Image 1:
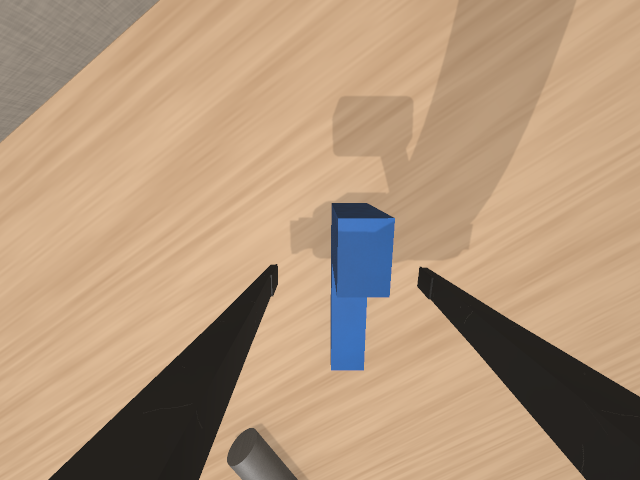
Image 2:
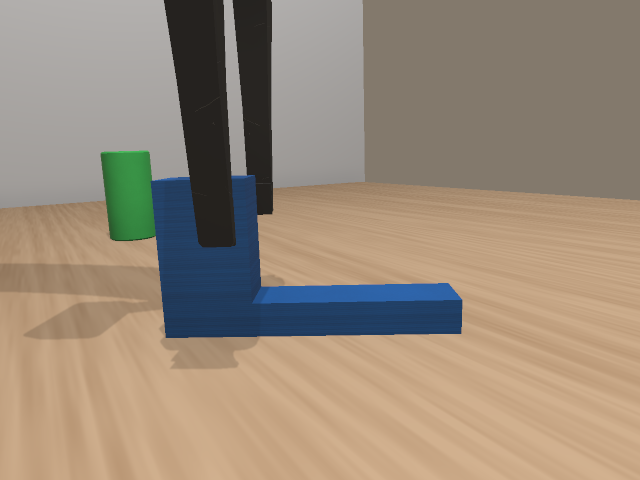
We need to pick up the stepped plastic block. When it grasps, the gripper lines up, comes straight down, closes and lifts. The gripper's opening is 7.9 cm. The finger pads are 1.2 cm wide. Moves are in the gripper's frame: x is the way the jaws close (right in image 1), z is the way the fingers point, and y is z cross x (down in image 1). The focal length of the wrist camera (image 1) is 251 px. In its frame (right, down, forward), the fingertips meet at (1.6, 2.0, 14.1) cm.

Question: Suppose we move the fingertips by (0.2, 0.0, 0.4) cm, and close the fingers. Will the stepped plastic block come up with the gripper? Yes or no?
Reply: Yes
